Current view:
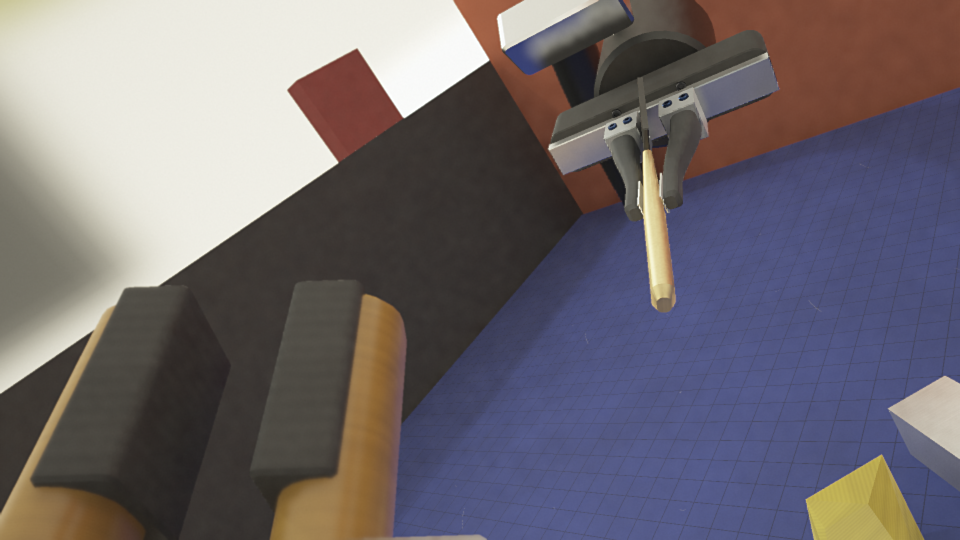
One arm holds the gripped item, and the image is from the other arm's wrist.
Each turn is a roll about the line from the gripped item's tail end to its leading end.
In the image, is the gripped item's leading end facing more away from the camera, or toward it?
toward
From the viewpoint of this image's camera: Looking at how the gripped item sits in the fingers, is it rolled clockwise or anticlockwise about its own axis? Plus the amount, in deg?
clockwise, 19°
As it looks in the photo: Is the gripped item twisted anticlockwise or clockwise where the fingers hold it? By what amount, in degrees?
clockwise, 19°
